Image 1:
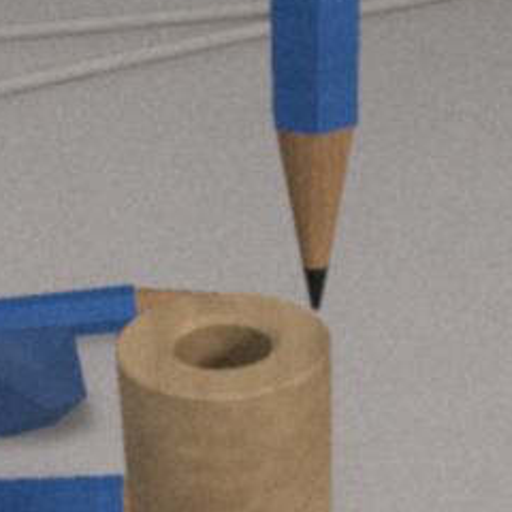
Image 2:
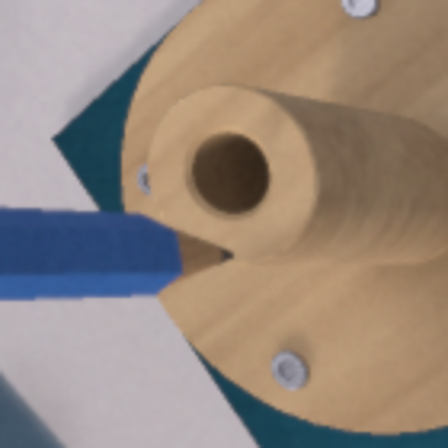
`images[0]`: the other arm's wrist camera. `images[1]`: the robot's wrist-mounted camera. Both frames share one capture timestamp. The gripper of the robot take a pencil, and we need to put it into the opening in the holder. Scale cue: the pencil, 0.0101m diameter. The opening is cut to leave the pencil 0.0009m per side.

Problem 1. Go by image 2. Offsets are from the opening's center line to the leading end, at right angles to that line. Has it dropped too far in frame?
Yes
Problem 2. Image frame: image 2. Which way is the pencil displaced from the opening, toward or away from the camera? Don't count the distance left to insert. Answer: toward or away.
toward
